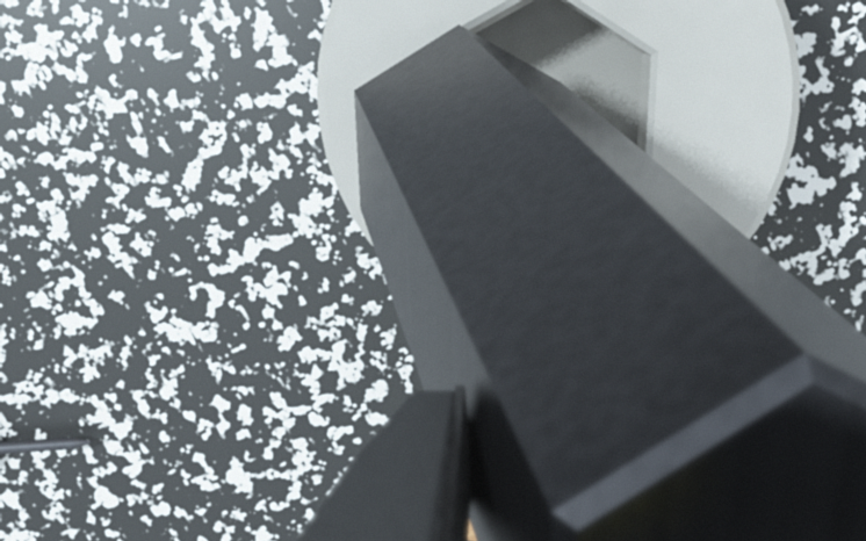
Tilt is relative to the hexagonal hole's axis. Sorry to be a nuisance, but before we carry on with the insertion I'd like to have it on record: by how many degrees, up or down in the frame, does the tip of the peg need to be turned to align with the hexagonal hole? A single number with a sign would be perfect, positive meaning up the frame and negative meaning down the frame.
-10°
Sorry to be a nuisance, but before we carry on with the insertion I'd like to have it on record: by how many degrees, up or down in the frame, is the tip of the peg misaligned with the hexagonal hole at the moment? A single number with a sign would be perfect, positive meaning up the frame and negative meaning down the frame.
+10°
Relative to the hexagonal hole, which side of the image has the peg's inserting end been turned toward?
Left
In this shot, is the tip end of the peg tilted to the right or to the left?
It's tilted to the left.
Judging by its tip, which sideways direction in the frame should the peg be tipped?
Right
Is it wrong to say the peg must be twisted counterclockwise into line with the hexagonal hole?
Yes
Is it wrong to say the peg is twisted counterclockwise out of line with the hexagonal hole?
No
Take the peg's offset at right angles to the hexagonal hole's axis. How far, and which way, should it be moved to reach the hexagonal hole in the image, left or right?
12 mm right
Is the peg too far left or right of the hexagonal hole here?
left
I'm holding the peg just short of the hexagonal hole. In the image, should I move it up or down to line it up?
up
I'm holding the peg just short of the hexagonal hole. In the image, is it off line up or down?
down
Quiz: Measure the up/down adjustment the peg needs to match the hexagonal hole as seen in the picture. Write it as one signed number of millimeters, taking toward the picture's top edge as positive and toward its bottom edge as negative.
+4 mm
